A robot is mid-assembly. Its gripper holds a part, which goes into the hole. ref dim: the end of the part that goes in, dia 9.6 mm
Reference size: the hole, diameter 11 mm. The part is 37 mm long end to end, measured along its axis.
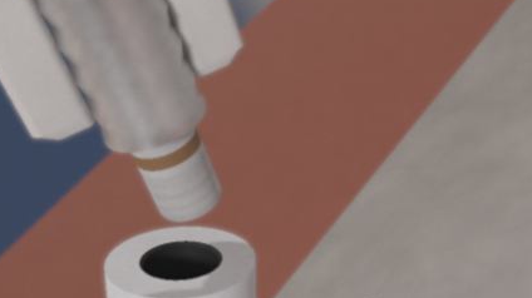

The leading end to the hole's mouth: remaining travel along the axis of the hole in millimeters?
7.1 mm
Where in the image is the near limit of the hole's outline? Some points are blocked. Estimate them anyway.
(181, 278)
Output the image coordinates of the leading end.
(191, 201)
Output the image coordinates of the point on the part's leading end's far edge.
(188, 184)
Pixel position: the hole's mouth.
(181, 259)
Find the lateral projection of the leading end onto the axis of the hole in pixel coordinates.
(178, 215)
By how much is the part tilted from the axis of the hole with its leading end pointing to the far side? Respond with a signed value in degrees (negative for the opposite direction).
11
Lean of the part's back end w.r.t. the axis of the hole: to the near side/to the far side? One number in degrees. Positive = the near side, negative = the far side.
11
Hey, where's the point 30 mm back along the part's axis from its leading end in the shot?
(109, 19)
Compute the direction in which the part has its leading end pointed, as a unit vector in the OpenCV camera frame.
[0.25, 0.78, 0.57]
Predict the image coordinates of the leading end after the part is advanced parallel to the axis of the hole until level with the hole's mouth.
(193, 244)
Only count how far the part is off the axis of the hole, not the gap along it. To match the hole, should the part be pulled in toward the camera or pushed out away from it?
Pulled in
